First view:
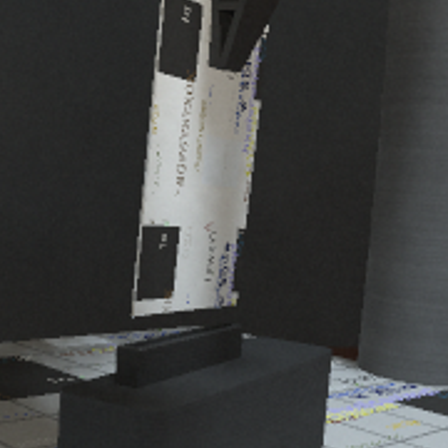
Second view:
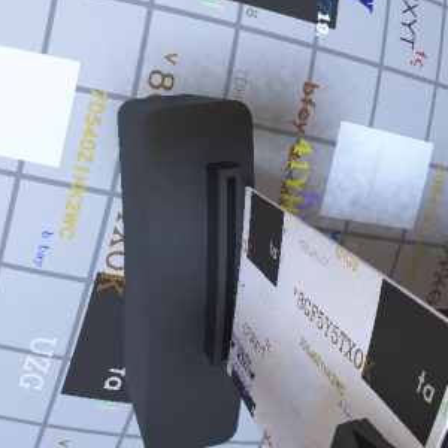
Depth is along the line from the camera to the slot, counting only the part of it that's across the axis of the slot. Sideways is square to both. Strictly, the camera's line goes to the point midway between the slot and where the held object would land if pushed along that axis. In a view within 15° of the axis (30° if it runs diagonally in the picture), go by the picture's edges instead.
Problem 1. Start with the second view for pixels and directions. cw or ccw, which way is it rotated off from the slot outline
cw

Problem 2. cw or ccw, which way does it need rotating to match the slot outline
ccw

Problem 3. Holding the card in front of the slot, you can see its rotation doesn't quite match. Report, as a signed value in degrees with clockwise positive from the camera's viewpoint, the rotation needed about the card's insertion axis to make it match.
-3 degrees

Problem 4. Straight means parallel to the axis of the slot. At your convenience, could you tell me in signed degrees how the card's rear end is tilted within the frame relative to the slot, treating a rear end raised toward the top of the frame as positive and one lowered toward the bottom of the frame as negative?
-2°

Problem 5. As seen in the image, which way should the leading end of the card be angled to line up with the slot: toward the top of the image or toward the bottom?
bottom
